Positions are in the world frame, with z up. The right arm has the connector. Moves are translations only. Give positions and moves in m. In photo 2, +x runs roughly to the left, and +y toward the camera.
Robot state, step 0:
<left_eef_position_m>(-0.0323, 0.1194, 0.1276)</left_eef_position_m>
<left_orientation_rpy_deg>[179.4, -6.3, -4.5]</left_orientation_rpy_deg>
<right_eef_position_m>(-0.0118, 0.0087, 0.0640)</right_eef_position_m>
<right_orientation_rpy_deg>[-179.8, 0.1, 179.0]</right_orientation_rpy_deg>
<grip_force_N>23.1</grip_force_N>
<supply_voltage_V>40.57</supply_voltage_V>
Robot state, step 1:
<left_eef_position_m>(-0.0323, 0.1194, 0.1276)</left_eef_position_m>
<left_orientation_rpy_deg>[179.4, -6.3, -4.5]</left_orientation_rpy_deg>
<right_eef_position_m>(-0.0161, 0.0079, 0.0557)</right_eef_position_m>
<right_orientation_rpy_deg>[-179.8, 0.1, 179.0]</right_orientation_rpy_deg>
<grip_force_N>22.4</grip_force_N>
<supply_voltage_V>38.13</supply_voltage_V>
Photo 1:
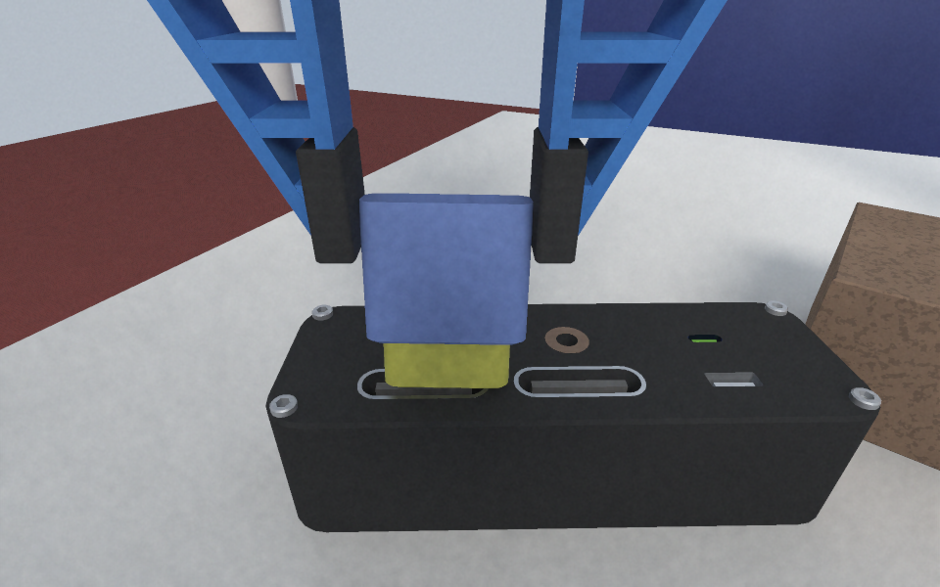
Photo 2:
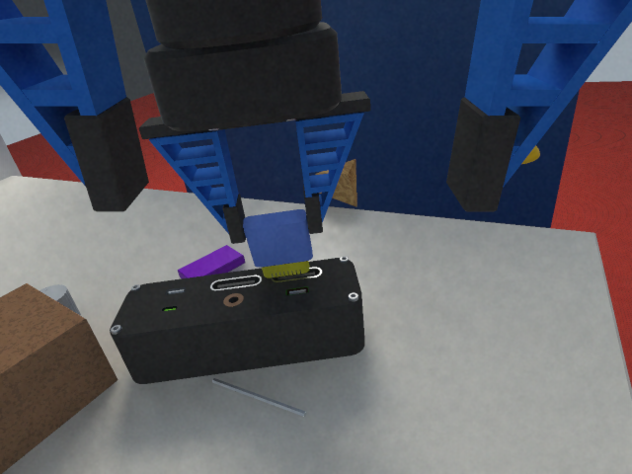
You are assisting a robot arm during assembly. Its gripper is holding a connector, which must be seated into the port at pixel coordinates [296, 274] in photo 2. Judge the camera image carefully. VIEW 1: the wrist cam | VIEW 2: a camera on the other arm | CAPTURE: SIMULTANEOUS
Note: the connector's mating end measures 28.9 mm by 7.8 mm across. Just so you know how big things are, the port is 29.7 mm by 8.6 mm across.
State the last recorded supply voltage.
38.13 V
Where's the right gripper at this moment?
(-0.0161, 0.0079, 0.0557)
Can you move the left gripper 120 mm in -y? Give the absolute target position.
(-0.0323, -0.0006, 0.1276)
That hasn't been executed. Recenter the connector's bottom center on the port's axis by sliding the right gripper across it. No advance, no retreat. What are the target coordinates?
(-0.0217, 0.0095, 0.0557)
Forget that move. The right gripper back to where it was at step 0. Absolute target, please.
(-0.0118, 0.0087, 0.0640)
